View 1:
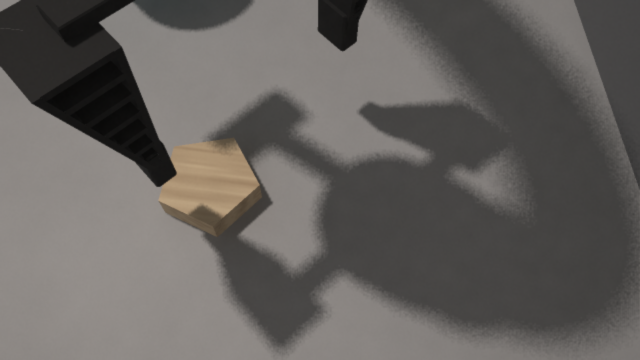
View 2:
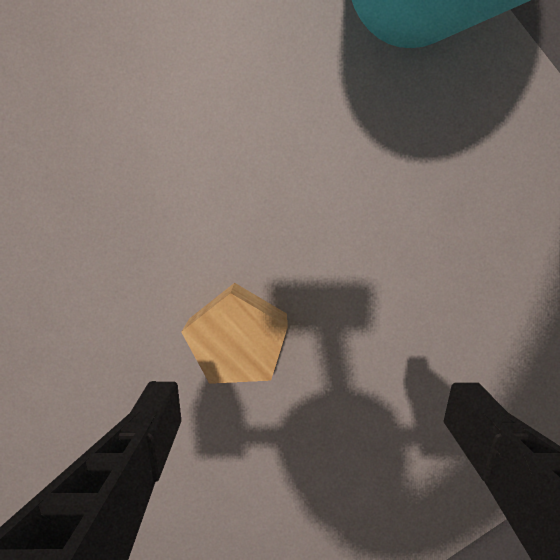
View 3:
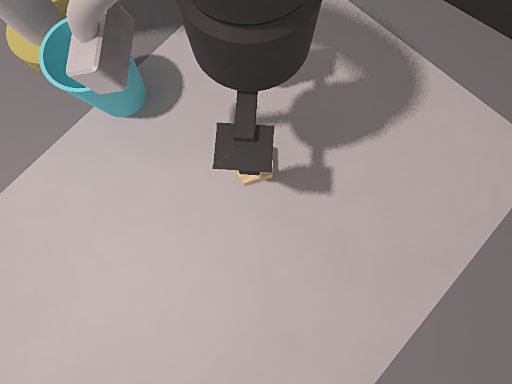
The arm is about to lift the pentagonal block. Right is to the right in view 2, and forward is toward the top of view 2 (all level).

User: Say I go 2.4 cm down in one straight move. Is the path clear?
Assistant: Yes.
